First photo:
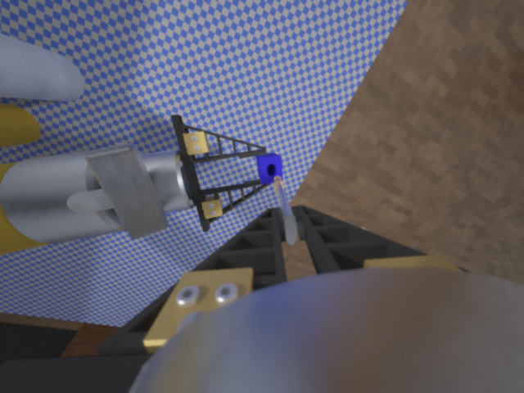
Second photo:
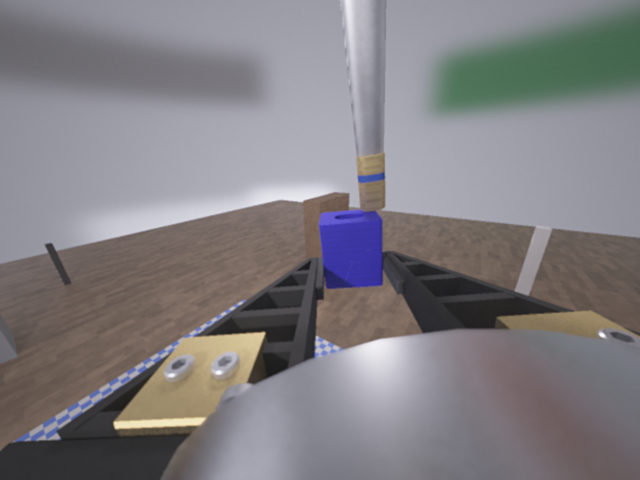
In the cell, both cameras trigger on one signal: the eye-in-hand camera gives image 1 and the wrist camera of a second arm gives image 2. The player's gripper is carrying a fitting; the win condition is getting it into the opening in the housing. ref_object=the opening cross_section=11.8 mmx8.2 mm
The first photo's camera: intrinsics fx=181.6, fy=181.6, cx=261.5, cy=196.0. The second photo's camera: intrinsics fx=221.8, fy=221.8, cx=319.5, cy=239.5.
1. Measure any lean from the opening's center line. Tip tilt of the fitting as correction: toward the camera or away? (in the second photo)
As correction, the tip should be tilted 9.1° toward the camera.

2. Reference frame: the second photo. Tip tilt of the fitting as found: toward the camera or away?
As found, the tip is tilted 9.1° away from the camera.

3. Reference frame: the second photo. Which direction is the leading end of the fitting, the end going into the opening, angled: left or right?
right

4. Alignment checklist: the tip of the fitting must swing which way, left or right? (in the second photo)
left

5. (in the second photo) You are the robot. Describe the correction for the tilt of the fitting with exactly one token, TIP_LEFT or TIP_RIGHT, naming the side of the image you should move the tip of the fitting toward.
TIP_LEFT

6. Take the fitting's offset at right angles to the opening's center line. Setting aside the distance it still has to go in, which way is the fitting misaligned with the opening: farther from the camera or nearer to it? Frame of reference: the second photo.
Farther

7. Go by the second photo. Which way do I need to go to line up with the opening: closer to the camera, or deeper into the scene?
Closer to the camera.

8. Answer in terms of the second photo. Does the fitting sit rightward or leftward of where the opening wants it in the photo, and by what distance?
Rightward, 9.9 mm
